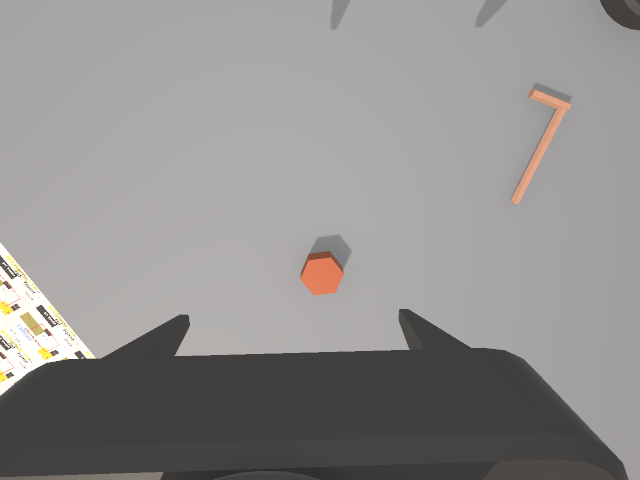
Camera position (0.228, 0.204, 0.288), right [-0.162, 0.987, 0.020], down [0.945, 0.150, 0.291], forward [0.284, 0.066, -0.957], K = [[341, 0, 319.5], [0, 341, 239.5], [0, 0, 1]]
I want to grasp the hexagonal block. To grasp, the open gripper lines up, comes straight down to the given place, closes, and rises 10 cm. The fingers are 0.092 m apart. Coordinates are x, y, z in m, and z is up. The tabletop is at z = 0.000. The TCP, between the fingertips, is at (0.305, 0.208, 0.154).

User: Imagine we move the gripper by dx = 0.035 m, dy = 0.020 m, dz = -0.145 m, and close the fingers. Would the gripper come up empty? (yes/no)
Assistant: no

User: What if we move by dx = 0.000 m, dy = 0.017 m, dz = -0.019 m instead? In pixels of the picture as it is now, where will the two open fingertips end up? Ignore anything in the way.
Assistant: (238, 304) and (423, 299)

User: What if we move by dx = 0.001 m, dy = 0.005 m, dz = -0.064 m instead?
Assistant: (233, 269) and (381, 265)

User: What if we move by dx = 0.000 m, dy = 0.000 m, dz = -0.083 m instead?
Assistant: (232, 256) and (369, 252)

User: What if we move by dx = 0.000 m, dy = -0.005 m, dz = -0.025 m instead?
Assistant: (197, 293) and (378, 289)
